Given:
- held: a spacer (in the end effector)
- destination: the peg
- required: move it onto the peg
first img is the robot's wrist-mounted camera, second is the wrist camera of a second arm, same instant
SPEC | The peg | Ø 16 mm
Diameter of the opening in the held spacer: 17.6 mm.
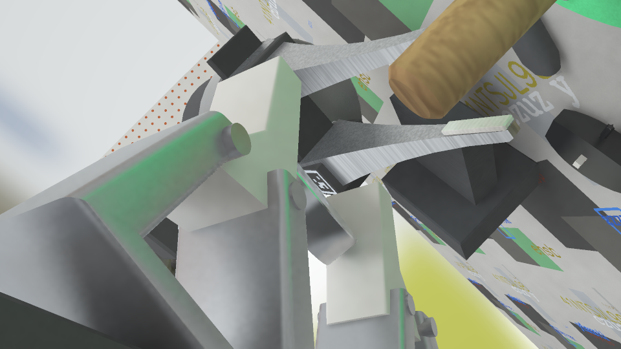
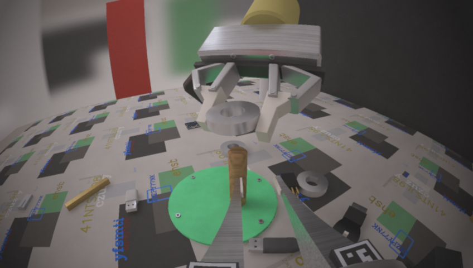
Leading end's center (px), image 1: (304, 175)
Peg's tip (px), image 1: (409, 98)
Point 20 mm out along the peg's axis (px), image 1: (344, 164)
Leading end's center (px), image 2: (233, 121)
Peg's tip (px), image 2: (237, 150)
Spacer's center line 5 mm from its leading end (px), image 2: (233, 115)
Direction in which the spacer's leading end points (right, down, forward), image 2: [0.11, 0.85, 0.52]
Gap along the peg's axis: 27.5 mm
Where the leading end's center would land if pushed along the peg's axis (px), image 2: (234, 154)
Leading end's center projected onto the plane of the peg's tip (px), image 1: (389, 89)

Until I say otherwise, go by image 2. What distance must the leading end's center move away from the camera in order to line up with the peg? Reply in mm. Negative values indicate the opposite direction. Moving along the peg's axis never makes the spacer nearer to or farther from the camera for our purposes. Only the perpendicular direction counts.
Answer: +6.6

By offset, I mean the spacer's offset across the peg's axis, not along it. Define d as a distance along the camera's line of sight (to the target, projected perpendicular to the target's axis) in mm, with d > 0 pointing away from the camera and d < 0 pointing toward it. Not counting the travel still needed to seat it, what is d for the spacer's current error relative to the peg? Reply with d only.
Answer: -6.6

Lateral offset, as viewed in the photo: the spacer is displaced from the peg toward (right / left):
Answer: Left

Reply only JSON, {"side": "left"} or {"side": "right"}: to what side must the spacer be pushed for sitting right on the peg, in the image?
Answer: {"side": "right"}

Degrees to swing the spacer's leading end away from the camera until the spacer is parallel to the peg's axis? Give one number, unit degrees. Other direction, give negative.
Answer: -6

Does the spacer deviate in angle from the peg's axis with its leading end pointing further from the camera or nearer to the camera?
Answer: Further
